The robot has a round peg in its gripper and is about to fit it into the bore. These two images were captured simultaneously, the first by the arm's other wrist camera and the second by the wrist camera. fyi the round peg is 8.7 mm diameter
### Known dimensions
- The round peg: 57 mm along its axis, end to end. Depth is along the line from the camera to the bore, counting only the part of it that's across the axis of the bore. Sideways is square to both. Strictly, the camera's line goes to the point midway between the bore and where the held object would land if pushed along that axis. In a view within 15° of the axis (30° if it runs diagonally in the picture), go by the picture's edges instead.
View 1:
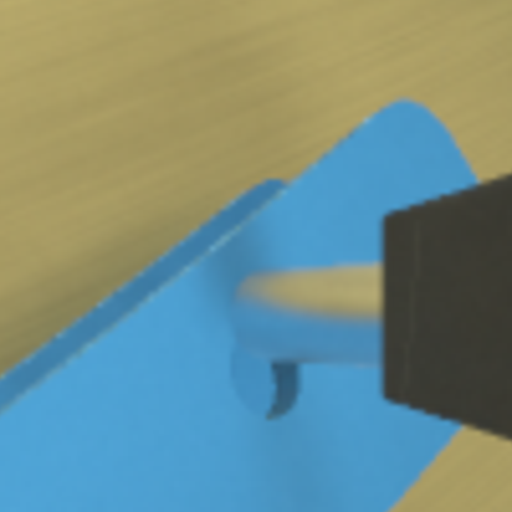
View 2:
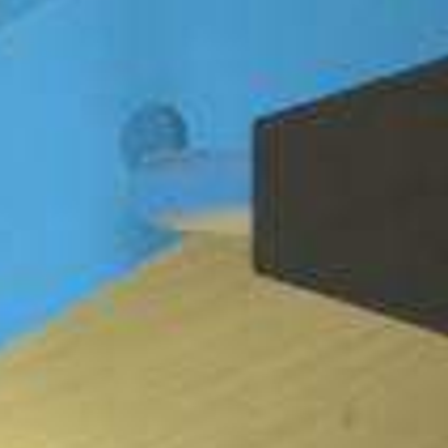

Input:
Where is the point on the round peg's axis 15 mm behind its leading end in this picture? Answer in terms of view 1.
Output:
(350, 315)
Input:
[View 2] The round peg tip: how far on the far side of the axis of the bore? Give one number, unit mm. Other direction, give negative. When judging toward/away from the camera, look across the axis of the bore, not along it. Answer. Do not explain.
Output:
3
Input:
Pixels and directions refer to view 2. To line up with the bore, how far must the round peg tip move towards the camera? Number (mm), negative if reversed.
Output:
3
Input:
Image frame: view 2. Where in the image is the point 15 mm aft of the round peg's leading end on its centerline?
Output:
(226, 189)
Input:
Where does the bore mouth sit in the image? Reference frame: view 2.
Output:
(154, 141)
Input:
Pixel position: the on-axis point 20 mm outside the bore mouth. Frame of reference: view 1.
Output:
(404, 322)
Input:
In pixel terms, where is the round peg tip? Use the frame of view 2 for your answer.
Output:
(155, 190)
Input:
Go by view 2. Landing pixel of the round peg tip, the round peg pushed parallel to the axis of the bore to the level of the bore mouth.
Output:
(151, 187)
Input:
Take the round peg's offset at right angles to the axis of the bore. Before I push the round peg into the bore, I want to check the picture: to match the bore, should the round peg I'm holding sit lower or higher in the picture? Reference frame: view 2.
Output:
higher
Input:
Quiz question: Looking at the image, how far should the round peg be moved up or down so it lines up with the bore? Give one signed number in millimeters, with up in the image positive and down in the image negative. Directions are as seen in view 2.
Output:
+5 mm
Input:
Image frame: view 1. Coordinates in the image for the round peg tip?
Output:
(264, 314)
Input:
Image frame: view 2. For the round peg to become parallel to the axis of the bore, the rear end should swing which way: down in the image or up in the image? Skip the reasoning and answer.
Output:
Down
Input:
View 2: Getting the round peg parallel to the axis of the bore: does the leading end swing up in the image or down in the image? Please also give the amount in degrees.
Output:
Up, 16 degrees
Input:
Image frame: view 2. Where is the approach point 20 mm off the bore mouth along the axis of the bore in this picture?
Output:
(229, 183)
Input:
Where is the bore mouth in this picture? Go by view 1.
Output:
(266, 372)
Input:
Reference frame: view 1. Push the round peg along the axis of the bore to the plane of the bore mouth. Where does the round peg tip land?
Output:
(257, 317)
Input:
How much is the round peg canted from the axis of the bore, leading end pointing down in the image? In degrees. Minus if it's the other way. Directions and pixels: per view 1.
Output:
-12
